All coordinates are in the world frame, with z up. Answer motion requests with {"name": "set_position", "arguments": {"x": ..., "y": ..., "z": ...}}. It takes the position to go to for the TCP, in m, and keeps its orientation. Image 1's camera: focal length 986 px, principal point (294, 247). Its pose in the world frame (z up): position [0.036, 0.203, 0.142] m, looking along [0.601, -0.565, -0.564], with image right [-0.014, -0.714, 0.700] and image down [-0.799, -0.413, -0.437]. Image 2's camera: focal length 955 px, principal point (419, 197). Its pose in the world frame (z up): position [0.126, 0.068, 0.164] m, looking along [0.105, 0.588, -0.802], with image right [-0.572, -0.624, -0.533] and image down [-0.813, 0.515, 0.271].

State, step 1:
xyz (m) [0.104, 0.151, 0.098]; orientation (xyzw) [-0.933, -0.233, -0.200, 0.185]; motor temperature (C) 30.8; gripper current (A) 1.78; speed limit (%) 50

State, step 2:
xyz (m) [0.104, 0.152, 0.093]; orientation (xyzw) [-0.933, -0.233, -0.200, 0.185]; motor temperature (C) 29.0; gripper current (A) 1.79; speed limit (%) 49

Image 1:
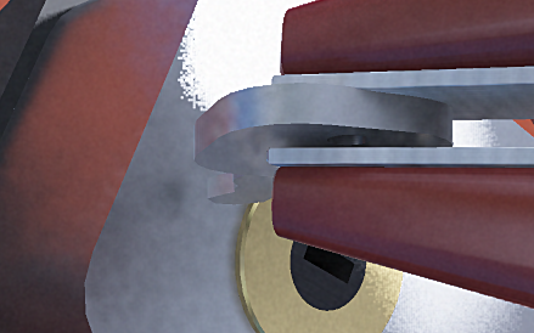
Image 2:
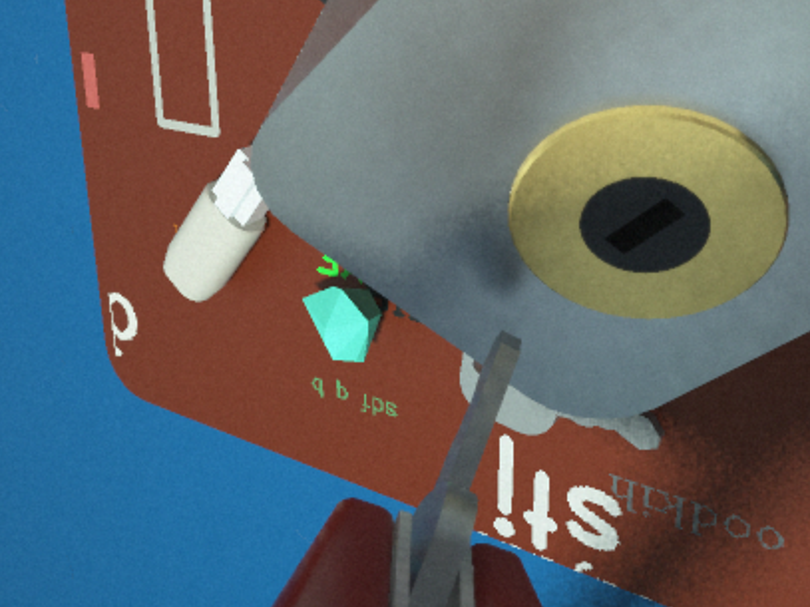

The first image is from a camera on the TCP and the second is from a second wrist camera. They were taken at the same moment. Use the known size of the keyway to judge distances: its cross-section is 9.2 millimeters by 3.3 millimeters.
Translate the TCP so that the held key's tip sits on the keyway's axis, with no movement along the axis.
{"name": "set_position", "arguments": {"x": 0.104, "y": 0.129, "z": 0.093}}

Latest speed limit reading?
49%

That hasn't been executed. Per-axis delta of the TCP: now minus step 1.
[0.000, 0.001, -0.005]

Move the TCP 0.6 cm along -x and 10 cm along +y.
{"name": "set_position", "arguments": {"x": 0.098, "y": 0.252, "z": 0.093}}
